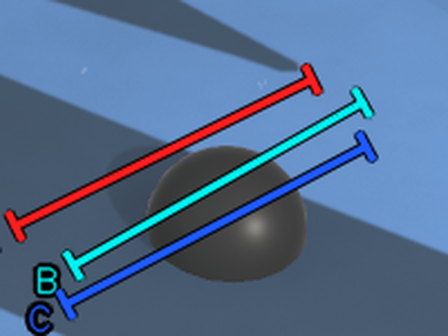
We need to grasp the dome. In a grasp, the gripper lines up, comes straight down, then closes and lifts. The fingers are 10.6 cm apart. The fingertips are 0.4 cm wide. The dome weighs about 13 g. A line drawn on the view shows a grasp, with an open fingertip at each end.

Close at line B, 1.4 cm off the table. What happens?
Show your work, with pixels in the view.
Open fingertips: (73, 265) and (362, 102)
Way in: clear.
The fingers overlap it by 0.8 cm from their tips.
They meet a corner or a slope.
That's too steep for friction to hold.
Answer: It slips out of the fingers as they lift.
